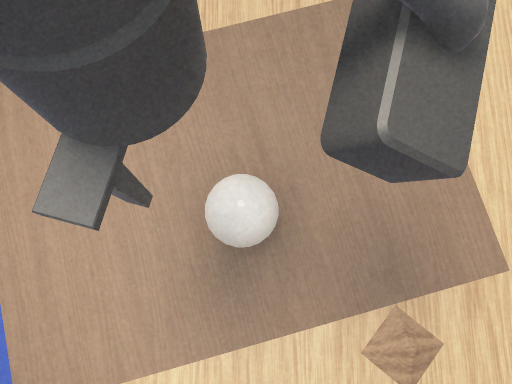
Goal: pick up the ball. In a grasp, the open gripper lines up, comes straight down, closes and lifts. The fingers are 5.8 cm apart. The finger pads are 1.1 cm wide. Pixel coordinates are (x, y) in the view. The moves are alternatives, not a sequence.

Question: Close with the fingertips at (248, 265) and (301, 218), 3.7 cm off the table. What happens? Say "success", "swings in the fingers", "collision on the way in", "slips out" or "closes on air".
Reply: closes on air

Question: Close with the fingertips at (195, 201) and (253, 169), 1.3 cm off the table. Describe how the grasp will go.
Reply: It slips out as the fingers close.

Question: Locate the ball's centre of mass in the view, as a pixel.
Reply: (241, 210)
